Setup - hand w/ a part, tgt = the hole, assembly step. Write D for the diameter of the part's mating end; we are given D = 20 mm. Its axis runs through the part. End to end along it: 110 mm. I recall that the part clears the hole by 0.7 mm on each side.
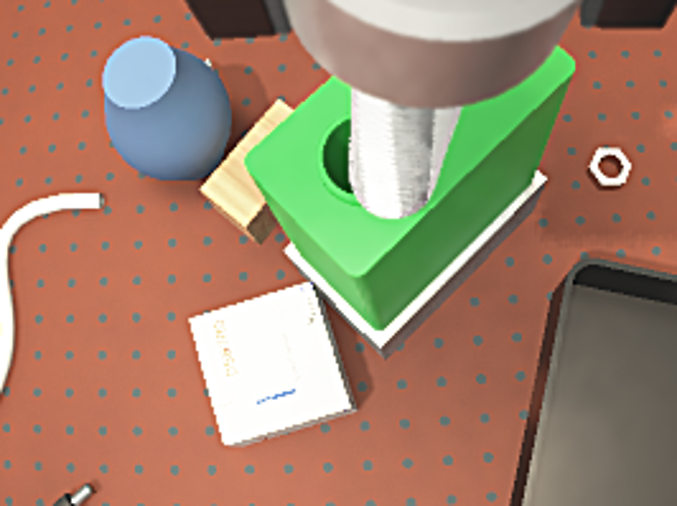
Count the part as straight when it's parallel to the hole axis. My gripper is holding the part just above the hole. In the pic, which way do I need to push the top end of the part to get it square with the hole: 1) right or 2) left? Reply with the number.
2
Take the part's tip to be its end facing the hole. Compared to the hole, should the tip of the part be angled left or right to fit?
Right.
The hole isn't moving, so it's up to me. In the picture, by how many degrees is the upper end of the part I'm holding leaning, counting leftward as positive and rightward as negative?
-4.7°
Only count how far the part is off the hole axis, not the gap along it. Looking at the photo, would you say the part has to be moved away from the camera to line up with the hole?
Yes
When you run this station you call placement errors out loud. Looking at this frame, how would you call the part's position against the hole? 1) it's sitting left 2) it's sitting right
2
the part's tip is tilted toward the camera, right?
no
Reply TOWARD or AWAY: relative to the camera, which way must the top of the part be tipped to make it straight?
AWAY
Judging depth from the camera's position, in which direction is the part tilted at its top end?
Toward the camera's position
